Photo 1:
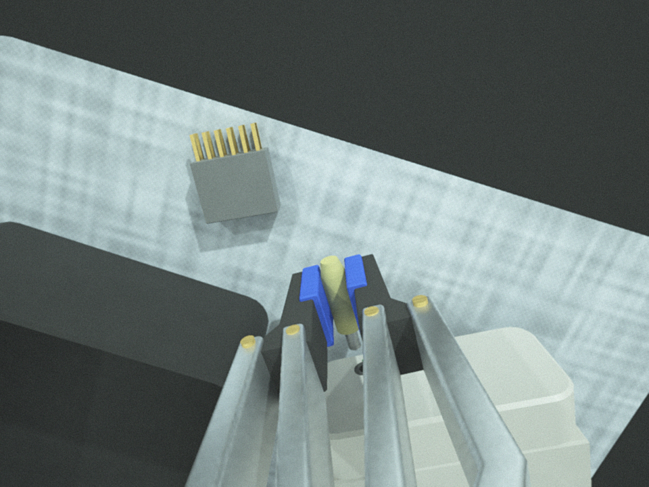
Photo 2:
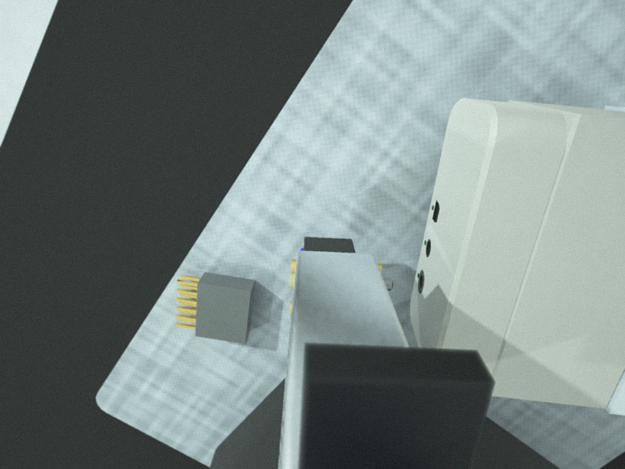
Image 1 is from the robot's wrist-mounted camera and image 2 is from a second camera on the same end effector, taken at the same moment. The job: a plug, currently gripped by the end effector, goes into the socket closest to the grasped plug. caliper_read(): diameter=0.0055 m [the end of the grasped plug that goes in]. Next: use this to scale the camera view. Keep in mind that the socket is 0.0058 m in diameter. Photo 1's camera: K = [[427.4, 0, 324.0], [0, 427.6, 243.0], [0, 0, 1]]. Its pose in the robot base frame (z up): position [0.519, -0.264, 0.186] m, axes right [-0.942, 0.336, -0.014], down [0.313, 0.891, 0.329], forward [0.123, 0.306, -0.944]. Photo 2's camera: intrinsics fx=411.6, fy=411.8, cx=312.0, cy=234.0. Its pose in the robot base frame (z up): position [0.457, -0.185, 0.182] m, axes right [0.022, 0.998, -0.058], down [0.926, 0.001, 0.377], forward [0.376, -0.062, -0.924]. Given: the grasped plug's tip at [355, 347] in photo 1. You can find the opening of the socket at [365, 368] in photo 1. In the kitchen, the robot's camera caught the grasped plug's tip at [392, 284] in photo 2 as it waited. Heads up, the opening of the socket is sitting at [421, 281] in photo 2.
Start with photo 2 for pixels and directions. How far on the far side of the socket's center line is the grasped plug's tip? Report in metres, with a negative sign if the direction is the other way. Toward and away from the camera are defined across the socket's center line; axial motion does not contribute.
-0.0001
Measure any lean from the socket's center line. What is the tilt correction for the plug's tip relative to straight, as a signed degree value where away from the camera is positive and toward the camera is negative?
-2°
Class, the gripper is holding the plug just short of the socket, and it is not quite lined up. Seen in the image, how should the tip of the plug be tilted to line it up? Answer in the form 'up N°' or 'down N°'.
down 4°
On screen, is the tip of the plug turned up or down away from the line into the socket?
up
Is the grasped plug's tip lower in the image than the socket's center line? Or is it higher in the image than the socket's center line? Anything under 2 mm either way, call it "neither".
lower
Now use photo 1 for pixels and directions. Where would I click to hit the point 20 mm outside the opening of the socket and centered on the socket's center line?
[356, 329]
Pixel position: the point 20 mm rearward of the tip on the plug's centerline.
[343, 309]
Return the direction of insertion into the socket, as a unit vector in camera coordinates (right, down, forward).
[0.23, 0.92, 0.32]
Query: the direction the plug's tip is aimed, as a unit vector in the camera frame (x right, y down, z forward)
[0.27, 0.89, 0.37]
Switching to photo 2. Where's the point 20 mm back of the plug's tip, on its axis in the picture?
[345, 282]
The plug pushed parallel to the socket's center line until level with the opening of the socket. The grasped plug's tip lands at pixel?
[420, 287]
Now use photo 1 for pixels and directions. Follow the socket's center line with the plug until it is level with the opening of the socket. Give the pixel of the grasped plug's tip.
[360, 370]
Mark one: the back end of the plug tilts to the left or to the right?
left
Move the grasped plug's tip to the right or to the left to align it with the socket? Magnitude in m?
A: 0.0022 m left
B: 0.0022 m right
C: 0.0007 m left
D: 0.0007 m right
B
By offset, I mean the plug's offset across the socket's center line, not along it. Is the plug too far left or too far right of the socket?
left
